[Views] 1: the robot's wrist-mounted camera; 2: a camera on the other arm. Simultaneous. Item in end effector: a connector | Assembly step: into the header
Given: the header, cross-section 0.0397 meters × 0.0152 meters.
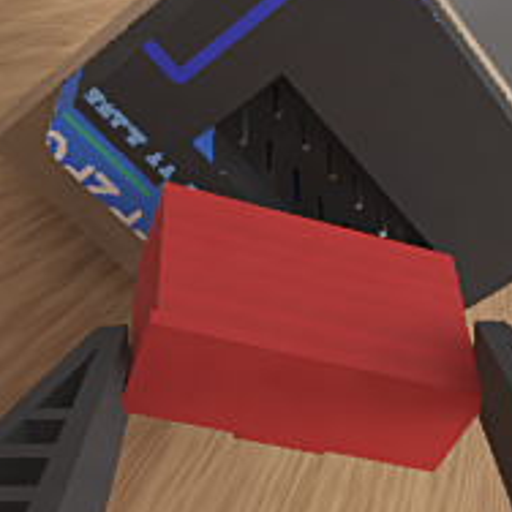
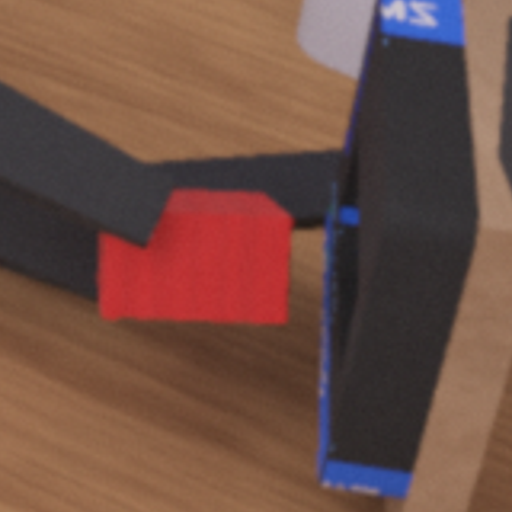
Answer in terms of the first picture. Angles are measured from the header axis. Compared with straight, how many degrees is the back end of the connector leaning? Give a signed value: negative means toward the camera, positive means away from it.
+7°

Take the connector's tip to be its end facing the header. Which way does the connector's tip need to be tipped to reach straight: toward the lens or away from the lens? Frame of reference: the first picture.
Away from the lens, by 7°.

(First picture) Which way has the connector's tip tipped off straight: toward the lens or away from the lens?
Toward the lens, by 7°.

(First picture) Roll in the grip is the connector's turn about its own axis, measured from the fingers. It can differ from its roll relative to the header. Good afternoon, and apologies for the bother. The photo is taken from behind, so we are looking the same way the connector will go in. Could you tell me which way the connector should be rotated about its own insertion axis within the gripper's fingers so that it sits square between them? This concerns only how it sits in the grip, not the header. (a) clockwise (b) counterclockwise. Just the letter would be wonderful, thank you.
b

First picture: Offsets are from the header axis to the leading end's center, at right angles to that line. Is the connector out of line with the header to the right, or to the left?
left

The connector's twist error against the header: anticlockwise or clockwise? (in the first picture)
The twist error is anticlockwise.

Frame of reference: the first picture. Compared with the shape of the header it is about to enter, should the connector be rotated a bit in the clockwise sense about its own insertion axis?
Yes

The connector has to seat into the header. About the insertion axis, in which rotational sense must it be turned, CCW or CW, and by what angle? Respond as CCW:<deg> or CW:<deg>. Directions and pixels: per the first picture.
CW:32

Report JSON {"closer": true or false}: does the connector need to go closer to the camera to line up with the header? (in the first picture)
{"closer": true}

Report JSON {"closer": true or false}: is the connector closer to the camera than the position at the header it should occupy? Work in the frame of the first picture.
{"closer": false}
